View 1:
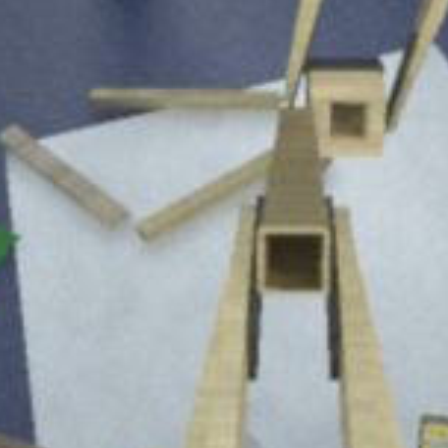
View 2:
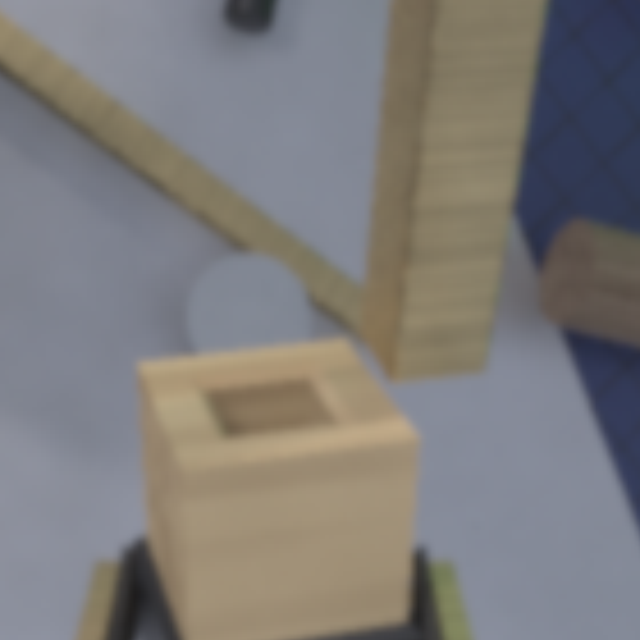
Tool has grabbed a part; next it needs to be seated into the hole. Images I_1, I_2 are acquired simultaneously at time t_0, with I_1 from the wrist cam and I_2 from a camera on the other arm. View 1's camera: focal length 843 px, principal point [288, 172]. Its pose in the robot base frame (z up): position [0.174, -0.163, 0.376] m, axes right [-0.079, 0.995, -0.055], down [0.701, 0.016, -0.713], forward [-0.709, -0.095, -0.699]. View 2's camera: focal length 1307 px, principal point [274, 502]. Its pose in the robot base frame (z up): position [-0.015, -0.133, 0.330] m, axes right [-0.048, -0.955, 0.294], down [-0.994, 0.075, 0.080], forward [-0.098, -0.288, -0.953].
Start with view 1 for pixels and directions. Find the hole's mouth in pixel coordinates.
[347, 121]
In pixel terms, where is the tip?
[297, 123]
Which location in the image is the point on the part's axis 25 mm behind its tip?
[296, 137]
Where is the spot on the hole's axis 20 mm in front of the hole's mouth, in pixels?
[351, 140]
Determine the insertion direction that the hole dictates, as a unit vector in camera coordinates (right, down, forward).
[0.01, -0.31, 0.95]
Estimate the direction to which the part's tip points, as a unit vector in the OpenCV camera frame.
[0.01, -0.20, 0.98]
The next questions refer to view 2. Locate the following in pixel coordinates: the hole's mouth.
[271, 398]
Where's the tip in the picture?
[421, 351]
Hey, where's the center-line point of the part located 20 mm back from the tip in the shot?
[446, 157]
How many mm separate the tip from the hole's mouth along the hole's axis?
3 mm
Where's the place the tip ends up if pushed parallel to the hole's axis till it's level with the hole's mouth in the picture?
[419, 380]
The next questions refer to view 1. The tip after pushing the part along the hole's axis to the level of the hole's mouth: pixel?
[297, 120]
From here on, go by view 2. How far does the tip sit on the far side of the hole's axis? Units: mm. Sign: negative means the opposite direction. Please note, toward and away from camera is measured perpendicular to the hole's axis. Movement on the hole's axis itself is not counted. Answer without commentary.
+5
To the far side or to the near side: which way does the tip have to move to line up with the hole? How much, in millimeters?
5 mm to the near side
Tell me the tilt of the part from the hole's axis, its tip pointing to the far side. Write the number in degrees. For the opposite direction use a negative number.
+6
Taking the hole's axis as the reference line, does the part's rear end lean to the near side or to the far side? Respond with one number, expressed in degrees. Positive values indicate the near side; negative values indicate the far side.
+6
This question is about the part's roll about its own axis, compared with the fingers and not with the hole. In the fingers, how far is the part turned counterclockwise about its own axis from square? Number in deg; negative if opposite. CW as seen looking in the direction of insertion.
0
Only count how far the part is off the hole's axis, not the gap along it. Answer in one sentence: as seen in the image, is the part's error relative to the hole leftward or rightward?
Its error is rightward.
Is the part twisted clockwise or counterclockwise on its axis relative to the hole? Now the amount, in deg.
0°
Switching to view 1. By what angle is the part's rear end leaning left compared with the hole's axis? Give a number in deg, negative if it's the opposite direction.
0
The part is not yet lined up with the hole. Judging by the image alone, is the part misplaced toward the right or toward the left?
Toward the left
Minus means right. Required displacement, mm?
-15 mm
